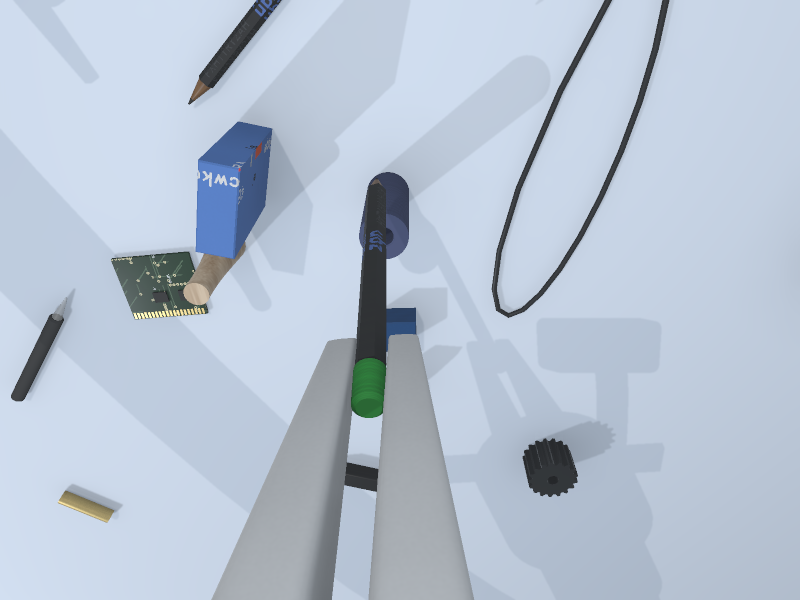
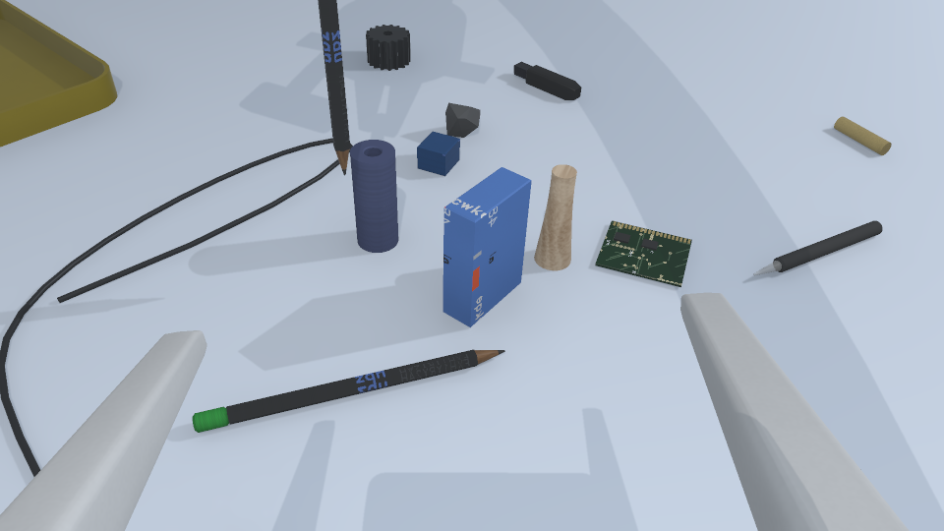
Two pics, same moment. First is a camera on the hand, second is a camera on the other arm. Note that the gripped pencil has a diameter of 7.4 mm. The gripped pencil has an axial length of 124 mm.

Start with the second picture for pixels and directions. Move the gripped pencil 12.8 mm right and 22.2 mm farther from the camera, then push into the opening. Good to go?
No. Swing the gripped pencil's back end 3° closer to the camera, pivoting on its leading end. Then make that move, and slide it straight in.
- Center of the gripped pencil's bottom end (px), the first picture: (376, 178)
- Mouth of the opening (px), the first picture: (383, 237)
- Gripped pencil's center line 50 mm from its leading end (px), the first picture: (374, 238)
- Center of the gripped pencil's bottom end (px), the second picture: (344, 174)
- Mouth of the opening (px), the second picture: (372, 151)
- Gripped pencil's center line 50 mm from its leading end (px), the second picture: (333, 62)
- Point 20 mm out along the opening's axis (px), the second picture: (370, 111)
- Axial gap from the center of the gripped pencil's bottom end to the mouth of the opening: 2.8 mm
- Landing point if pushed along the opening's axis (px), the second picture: (345, 180)
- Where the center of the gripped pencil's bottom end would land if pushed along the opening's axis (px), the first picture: (377, 176)
